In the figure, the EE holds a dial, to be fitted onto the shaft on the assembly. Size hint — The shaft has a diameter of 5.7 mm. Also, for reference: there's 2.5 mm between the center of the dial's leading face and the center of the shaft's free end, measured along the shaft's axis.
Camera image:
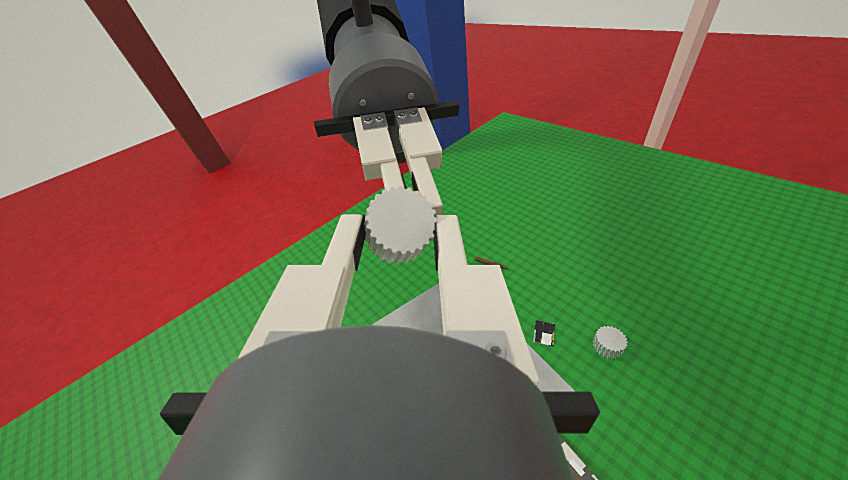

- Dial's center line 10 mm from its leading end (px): (399, 225)
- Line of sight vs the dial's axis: 21 degrees

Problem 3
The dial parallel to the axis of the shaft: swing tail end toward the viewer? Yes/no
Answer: No

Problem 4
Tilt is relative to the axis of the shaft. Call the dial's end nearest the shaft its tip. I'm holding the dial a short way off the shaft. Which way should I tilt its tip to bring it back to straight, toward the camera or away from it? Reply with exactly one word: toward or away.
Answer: toward

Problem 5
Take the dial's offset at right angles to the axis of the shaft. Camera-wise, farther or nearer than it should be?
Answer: Nearer
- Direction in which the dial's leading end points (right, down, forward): [-0.20, 0.31, 0.93]
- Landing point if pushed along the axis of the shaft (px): (396, 234)
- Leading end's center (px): (396, 232)

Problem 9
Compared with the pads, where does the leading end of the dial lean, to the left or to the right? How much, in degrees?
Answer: 11 degrees left
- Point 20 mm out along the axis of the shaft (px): (419, 175)
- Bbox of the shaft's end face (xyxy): [411, 190, 421, 199]
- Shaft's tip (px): (416, 195)
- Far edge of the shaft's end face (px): (417, 190)

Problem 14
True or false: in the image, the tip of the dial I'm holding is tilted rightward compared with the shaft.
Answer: False

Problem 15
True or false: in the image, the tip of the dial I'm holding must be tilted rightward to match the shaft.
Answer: True
